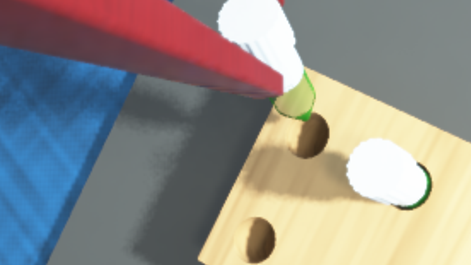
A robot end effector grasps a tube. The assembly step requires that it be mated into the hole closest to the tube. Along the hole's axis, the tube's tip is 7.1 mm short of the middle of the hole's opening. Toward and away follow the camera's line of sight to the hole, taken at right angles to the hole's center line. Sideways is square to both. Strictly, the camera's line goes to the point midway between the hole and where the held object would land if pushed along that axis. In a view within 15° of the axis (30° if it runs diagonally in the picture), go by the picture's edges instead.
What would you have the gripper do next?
Swing the tube's back end 16 degrees down in the image, pivoting on its tip. Move the tube 4 mm down in the image and 1 mm farther from the camera. Then slide it straight in.
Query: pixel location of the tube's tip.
[304, 116]
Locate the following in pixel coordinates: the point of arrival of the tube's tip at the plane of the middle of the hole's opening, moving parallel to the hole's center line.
[316, 123]
